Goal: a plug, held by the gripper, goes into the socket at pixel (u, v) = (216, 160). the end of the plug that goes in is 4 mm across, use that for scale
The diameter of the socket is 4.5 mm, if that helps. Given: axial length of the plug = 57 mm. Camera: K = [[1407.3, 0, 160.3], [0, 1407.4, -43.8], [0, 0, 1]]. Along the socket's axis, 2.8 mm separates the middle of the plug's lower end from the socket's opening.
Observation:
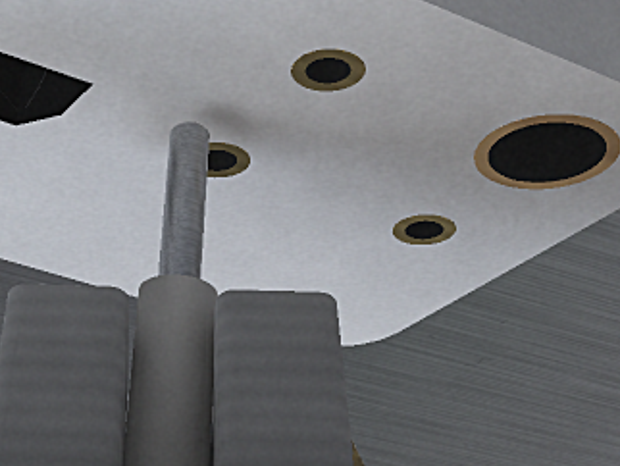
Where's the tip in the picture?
(190, 129)
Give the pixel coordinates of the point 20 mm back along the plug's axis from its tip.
(176, 313)
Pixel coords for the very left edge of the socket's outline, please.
(196, 159)
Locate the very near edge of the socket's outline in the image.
(216, 149)
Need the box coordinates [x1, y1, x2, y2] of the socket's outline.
[196, 149, 237, 170]
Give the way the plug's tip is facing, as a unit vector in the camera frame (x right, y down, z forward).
[0.07, -0.77, 0.64]
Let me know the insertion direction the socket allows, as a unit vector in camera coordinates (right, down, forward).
[0.03, -0.78, 0.63]
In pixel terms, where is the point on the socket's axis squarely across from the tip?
(216, 183)
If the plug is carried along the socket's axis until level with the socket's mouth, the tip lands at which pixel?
(190, 105)
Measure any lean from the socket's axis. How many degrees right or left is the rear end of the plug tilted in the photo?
3° left.
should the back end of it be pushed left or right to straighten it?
right
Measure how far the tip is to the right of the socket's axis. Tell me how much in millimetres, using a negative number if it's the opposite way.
-3
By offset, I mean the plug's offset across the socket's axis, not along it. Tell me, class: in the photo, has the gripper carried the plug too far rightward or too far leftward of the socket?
It has carried it too far leftward.
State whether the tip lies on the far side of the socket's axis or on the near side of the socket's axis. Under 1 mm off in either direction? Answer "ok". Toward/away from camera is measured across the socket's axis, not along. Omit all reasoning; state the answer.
Near side
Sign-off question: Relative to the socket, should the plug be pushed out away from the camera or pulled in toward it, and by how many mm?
Out away from the camera, 11 mm
